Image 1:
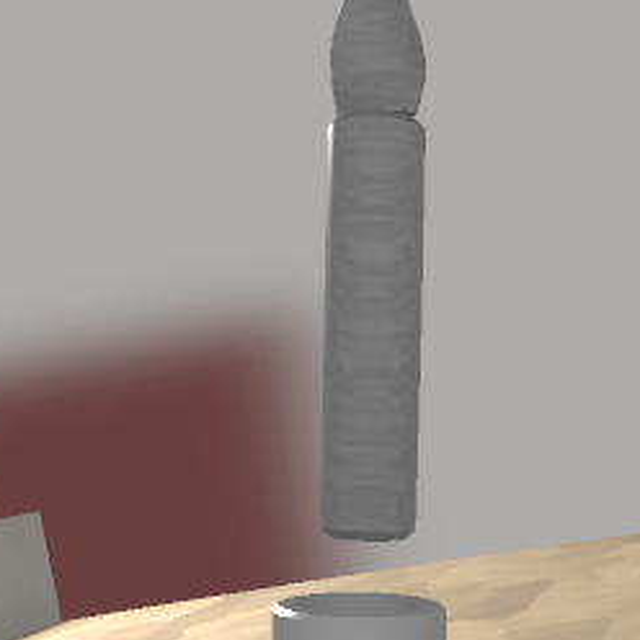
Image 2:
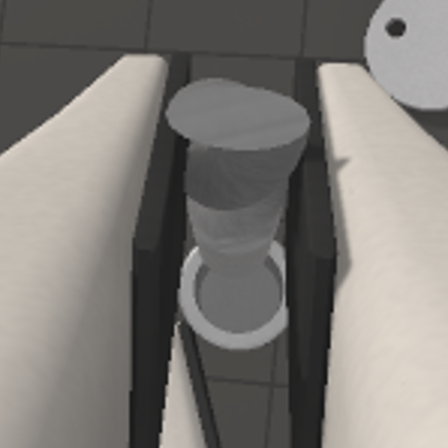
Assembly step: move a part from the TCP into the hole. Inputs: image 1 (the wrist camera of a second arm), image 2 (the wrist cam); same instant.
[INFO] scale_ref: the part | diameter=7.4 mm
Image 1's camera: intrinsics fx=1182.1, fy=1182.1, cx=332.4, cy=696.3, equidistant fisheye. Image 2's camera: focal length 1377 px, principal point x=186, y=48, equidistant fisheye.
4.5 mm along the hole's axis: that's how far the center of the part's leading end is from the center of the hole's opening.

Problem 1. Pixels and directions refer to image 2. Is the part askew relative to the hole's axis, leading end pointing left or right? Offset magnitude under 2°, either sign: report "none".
none

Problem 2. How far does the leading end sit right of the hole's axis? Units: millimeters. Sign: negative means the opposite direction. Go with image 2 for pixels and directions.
-0.5

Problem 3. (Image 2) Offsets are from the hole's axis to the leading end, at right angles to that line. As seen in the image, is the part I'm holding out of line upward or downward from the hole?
upward

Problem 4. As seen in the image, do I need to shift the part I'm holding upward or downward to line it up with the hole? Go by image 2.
downward
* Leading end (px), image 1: x=367, y=537
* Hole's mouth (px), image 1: x=359, y=603
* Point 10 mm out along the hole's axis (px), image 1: x=361, y=468
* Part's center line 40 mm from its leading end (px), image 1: x=378, y=32
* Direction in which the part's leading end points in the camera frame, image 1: [-0.02, 0.97, 0.23]
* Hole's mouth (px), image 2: x=238, y=288
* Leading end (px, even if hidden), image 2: x=233, y=243
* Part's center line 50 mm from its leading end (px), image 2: x=236, y=177
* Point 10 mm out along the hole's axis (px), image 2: x=238, y=283
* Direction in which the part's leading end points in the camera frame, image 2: [0.03, 0.23, 0.97]
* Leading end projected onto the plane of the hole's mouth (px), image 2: x=234, y=247
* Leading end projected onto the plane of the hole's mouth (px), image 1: x=366, y=595

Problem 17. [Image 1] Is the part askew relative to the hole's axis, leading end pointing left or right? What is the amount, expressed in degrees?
Left, 1°
